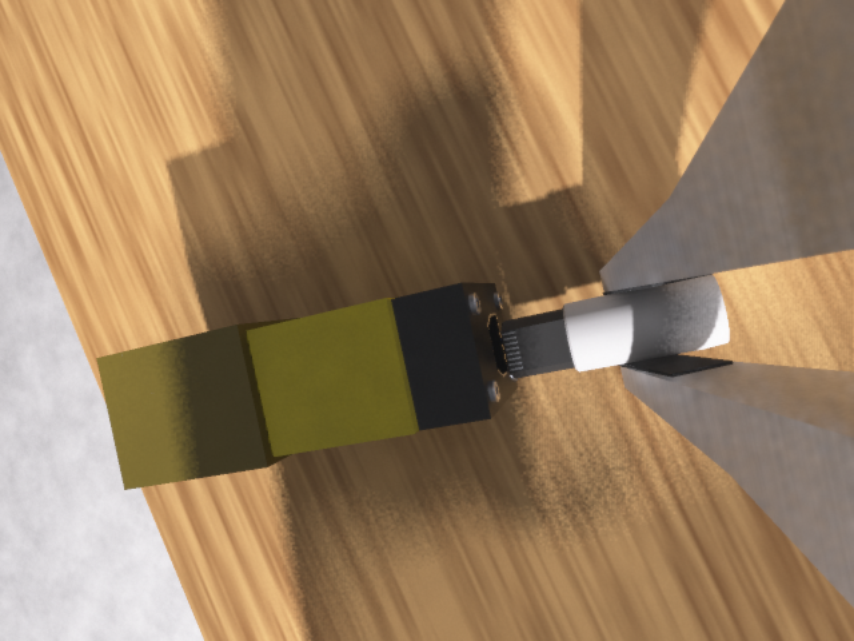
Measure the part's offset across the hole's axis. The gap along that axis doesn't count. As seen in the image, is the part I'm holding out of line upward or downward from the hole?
downward
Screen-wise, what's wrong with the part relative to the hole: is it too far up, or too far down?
It's too far down on the screen.
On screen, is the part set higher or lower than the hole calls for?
lower
